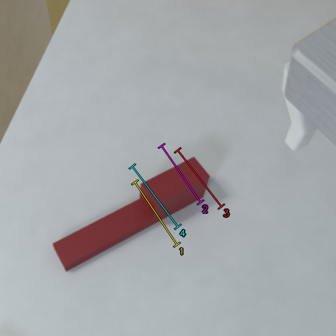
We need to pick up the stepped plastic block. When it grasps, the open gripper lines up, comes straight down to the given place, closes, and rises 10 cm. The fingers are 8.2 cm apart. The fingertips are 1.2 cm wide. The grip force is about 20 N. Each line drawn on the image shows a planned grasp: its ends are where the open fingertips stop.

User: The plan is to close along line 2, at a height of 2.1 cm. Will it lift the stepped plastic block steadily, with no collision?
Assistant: Yes.
